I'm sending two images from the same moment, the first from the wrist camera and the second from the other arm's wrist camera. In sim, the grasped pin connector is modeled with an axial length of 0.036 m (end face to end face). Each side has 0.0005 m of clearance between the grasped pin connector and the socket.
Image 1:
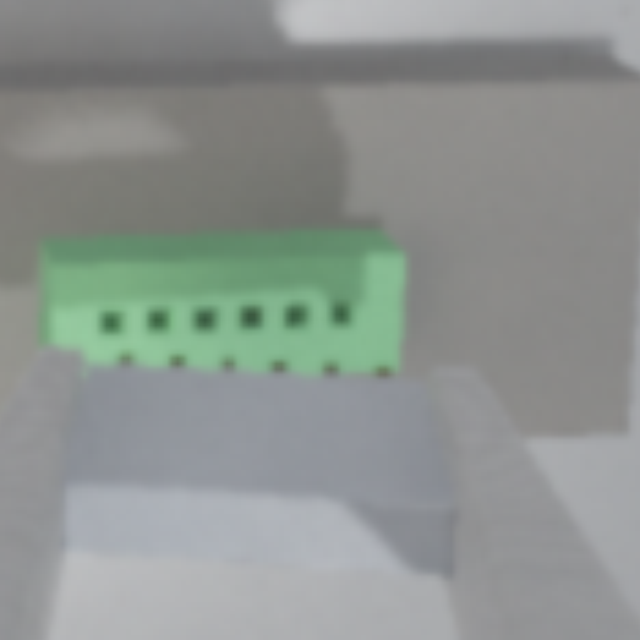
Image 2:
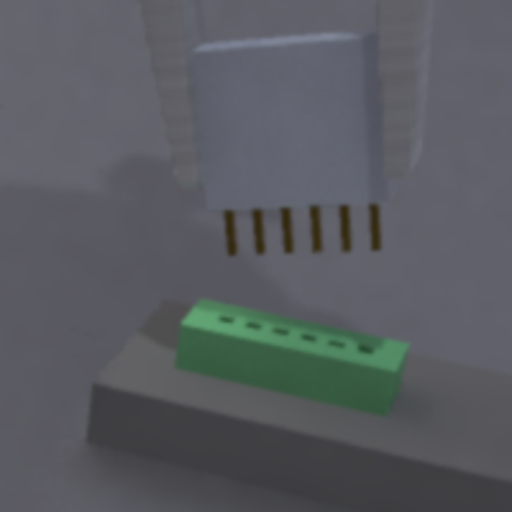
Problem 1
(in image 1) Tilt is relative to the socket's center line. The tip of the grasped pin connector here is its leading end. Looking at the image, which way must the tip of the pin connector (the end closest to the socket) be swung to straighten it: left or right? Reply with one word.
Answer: left
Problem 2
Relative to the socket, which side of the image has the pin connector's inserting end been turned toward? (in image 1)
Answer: Right
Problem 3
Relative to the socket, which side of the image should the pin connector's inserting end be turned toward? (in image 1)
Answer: Left
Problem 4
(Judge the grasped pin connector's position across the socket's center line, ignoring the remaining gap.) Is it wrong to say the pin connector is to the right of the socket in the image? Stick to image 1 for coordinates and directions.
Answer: Yes
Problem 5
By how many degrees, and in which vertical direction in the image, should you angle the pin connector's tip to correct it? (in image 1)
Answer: 2° up
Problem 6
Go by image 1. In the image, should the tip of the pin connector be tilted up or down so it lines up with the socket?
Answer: up
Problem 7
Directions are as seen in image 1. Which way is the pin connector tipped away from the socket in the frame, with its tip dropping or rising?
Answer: dropping
